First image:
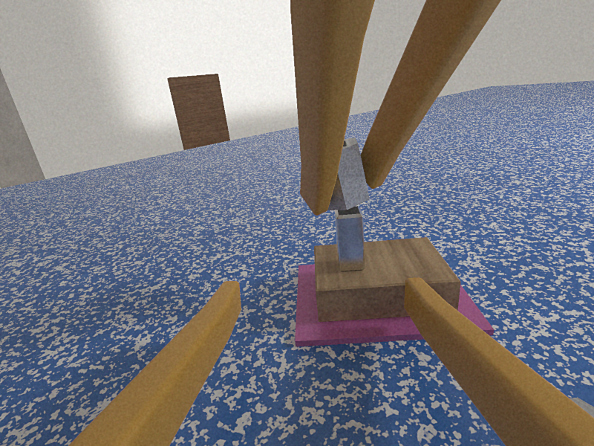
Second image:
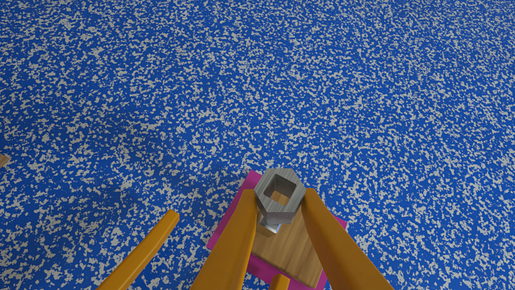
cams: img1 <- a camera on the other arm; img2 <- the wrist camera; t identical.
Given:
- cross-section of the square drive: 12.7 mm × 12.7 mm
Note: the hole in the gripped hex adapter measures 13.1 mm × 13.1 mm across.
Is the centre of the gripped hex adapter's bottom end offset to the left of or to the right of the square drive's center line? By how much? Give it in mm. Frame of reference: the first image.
1.2 mm left

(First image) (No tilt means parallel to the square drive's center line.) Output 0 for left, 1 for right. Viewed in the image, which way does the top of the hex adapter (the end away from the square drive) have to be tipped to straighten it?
1

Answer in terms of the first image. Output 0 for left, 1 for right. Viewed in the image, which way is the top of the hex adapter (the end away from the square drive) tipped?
0

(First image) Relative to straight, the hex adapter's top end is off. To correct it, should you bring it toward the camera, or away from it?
away

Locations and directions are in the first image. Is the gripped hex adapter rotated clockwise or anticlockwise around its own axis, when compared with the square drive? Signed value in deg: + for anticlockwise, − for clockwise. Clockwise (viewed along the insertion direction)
-2.7

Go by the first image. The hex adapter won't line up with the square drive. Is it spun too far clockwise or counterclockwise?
It's spun 2.7° too far clockwise.

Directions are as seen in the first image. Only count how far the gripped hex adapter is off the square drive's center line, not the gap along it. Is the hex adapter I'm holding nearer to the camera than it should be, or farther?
It's farther than it should be.

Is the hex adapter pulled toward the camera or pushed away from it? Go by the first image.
pushed

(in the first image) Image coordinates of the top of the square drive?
(348, 210)

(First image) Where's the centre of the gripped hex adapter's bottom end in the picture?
(345, 200)

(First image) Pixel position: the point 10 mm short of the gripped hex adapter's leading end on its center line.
(340, 181)

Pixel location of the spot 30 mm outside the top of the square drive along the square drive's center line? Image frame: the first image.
(345, 148)

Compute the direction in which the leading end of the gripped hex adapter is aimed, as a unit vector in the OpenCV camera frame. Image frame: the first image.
[0.28, 0.88, 0.39]

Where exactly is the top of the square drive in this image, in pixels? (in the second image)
(272, 218)

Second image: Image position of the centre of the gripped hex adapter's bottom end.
(278, 204)

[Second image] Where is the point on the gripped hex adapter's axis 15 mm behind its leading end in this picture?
(279, 196)

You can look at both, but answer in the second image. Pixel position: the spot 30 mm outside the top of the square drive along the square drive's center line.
(282, 208)

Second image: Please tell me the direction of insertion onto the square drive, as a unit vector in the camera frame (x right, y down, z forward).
[-0.12, 0.41, 0.90]

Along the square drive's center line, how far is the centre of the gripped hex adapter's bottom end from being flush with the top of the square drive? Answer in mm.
2.3 mm

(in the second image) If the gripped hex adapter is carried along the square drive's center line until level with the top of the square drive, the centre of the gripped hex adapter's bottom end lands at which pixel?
(278, 205)

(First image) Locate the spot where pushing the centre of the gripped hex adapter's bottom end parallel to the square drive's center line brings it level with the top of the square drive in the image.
(345, 204)
